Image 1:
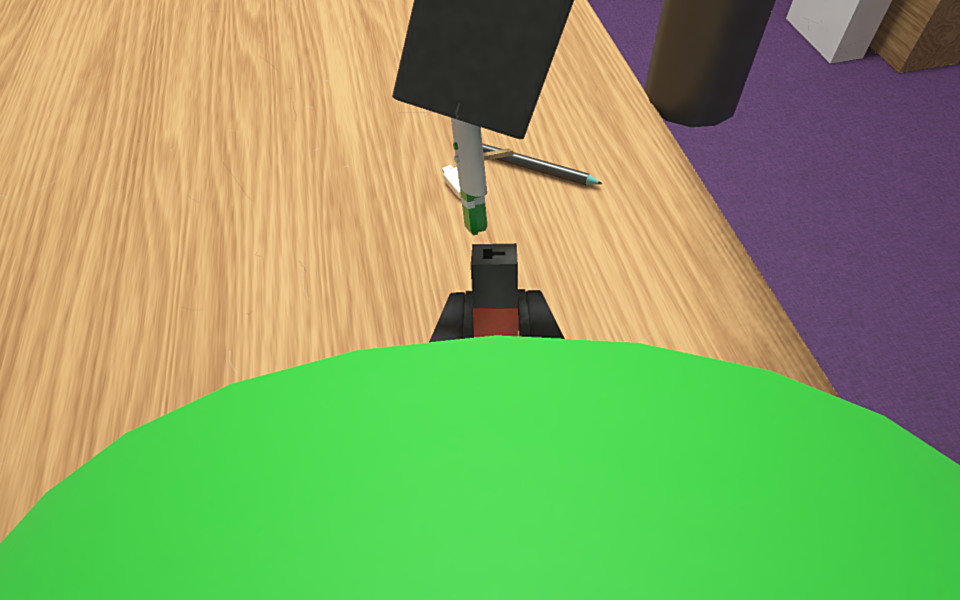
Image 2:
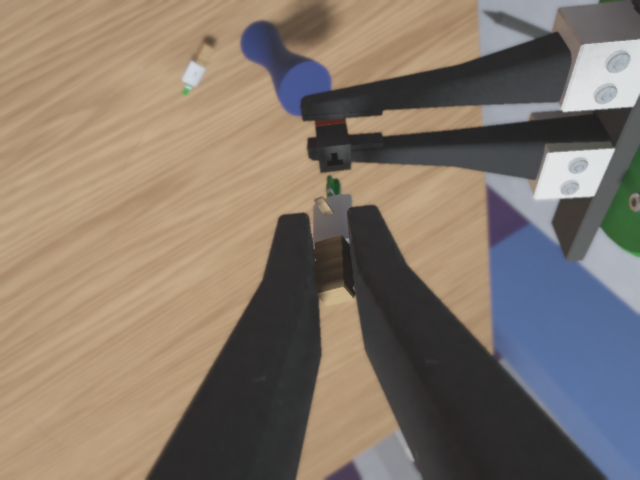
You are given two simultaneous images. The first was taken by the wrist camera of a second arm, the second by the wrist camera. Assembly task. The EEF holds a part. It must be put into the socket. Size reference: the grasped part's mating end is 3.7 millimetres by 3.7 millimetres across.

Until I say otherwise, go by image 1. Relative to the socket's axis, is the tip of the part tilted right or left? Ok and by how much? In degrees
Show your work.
Tip at (477, 231)
10 mm back along its center line: (471, 178)
If it were straight, that would be at (475, 179)
The difference has a component of 3.8 px left
At about 5.7 px/mm, that's 3.8 / 5.7 = 0.7 mm
Its rear end leans asin(0.7 / 10) = 4° that way, so its tip points right
Final answer: Right, 4°

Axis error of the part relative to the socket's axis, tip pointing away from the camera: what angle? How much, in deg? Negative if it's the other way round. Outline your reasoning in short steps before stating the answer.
If it were straight, the part would be seen about 65° from end-on
It's seen about 70° from end-on
Its rear end leans 70 - 65 = 5° farther from the camera, so its tip points closer to the camera
Final answer: -5

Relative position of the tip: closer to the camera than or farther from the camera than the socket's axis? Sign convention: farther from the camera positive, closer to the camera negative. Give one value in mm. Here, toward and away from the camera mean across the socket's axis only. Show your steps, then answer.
Image 1: tip at (477, 231), socket at (494, 253)
Image 2: tip at (331, 178), socket at (334, 159)
Let g be the gap along the axis, d the offset away from image 1's camera, and s the offset to the right in image 1
s ≈ -2.9 mm
In image 1 it looks 4.1 mm out along the axis: 0.89 g + 0.45 d + 0.01 s = 4.1
In image 2 it looks -1.5 mm across the axis (right is positive): -1.0 d + 0.01 s = -1.5
Solving: g = 3.9 mm, d = 1.5 mm
Final answer: 1.5

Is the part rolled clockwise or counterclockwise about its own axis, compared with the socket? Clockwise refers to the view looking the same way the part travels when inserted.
Counterclockwise

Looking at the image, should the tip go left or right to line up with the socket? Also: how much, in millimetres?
Right, 2.9 mm

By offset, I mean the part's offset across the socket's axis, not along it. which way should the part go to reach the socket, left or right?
right
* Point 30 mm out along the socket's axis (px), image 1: (489, 85)
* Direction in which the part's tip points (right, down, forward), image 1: [0.10, 0.89, 0.45]
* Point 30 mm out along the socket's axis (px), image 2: (346, 247)
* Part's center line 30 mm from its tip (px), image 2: (334, 276)
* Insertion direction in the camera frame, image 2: [-0.07, -0.75, 0.66]
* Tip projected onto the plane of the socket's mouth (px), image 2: (330, 168)
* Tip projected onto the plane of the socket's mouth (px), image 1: (478, 250)
